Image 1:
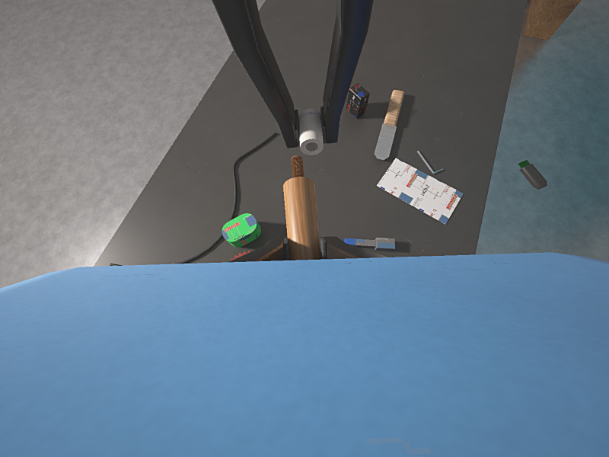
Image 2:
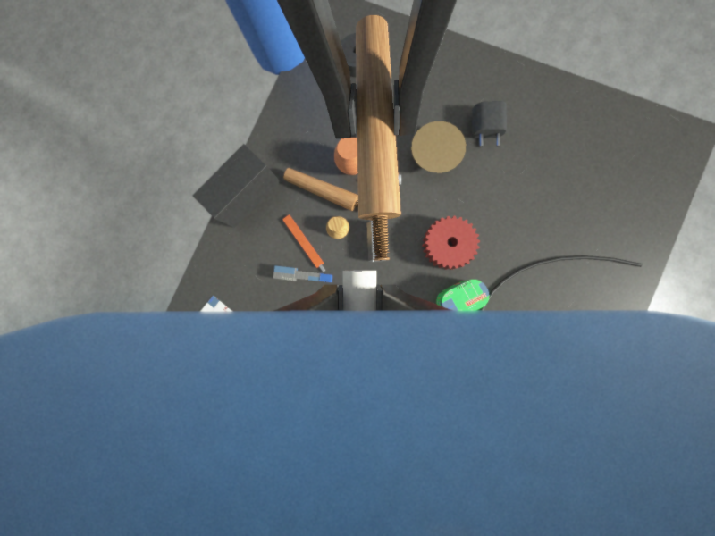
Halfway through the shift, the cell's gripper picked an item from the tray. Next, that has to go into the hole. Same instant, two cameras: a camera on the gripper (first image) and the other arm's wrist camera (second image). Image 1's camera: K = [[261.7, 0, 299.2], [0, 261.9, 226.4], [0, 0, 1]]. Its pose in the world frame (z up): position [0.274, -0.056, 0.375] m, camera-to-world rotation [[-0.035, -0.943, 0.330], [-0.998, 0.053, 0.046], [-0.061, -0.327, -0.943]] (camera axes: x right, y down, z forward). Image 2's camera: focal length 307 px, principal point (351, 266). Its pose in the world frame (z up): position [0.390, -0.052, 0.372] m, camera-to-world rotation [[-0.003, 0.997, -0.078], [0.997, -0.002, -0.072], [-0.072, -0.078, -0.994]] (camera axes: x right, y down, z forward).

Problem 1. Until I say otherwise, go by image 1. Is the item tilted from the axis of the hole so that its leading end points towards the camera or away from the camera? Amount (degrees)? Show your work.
If it were straight, the item would be seen about 50° from end-on
It's seen about 53° from end-on
Its back end leans 53 - 50 = 3° away from the camera, so its leading end points towards the camera
So: 3° towards

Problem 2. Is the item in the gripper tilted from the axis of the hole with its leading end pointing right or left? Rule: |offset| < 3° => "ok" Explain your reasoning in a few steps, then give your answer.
Leading end at (296, 159)
50 mm back along its center line: (302, 227)
If it were straight, that would be at (299, 226)
The difference has a component of 3.4 px right
At about 1.68 px/mm, that's 3.4 / 1.68 = 2.0 mm
Its back end leans asin(2.0 / 50) = 2° that way, so its leading end points left
So: ok

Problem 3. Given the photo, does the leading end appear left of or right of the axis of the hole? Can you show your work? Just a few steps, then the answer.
Leading end at (296, 159), hole at (311, 147)
Gap along the axis ≈ 5.0 mm
Pushed straight in, it lands at (296, 153)
Its miss has a component of 15.2 px left
Scale that way ≈ 1.49 px/mm
Offset = 15.2 / 1.49 = 10.2 mm
So: left

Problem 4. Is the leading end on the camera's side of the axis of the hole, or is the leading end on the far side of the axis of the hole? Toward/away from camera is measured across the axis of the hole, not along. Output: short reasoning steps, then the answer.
Image 1: leading end at (296, 159), hole at (311, 147)
Image 2: leading end at (381, 259), hole at (359, 270)
Let g be the gap along the axis, d the offset away from image 1's camera, and s the offset to the right in image 1
s ≈ -10.2 mm
In image 1 it looks 6.7 mm out along the axis: 0.75 g + 0.67 d + 0.03 s = 6.7
In image 2 it looks 5.2 mm out along the axis: 1.0 g + 0.04 d = 5.2
Solving: g = 5.0 mm, d = 4.9 mm
So: far side

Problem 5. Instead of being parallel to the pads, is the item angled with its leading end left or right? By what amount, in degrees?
2° left
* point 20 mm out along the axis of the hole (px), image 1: (313, 171)
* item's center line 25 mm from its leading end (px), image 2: (379, 208)
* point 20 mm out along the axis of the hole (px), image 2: (359, 227)
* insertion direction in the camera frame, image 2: [0.00, 1.00, 0.02]
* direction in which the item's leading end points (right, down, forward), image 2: [0.04, 1.00, -0.02]
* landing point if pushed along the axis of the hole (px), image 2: (381, 270)
